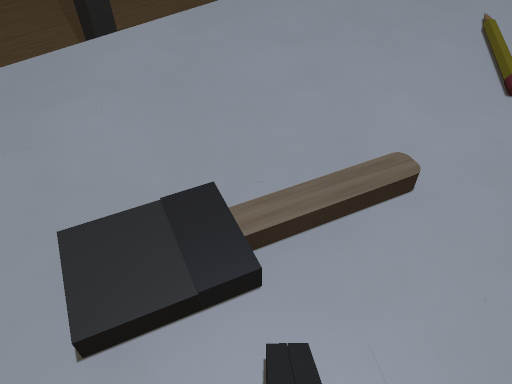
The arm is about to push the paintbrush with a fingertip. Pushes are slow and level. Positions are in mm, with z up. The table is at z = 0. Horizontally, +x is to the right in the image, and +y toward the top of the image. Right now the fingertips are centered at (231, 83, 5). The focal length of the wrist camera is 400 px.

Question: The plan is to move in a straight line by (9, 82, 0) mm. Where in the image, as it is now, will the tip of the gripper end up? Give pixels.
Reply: (295, 192)

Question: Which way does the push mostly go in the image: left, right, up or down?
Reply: up

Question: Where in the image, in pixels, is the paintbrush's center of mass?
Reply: (224, 234)

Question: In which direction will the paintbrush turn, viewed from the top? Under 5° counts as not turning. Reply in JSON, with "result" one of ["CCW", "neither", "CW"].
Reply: {"result": "CCW"}

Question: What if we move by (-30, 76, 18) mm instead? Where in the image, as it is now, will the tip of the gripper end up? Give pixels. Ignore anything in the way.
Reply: (213, 174)

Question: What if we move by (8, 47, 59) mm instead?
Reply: (311, 139)
